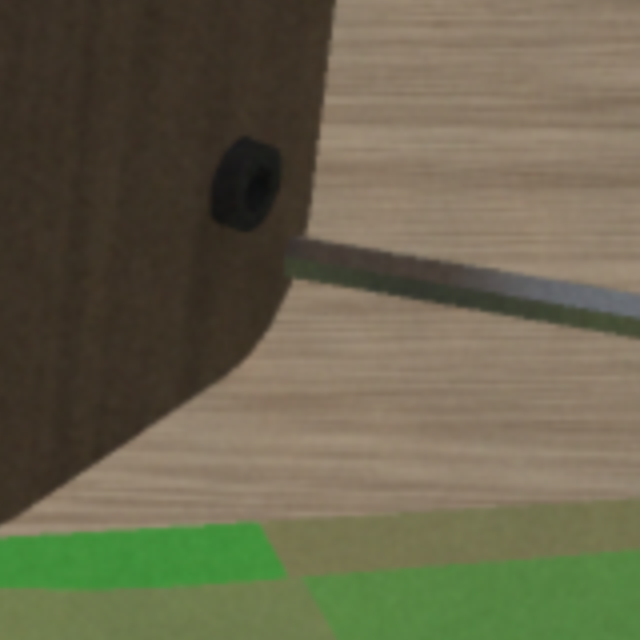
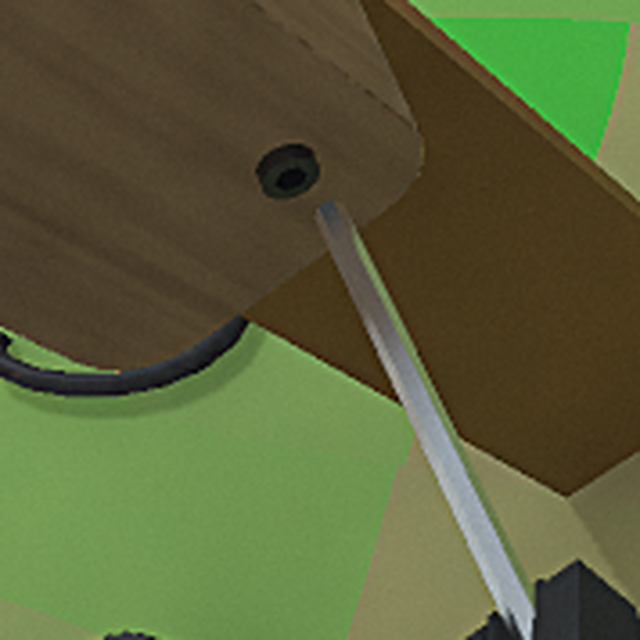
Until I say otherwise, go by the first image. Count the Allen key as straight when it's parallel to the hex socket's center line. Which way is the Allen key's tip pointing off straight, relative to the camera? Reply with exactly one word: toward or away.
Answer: toward
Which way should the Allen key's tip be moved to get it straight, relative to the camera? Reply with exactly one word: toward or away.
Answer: away
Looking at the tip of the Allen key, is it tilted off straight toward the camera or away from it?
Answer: Toward
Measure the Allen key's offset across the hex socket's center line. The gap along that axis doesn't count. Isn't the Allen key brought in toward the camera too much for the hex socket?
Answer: No
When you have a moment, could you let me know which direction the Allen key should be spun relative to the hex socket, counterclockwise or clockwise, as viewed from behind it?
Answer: Clockwise
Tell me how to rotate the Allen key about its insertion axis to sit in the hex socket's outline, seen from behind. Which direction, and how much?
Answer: Clockwise, 10 degrees
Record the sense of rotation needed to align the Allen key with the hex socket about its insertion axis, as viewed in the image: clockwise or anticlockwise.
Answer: clockwise
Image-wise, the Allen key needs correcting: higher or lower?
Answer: Higher
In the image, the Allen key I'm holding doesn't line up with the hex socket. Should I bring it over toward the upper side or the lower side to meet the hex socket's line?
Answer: upper
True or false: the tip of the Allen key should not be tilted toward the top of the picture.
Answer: False
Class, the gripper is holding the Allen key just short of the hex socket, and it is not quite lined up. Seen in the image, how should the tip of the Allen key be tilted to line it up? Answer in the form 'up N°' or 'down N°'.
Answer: up 9°
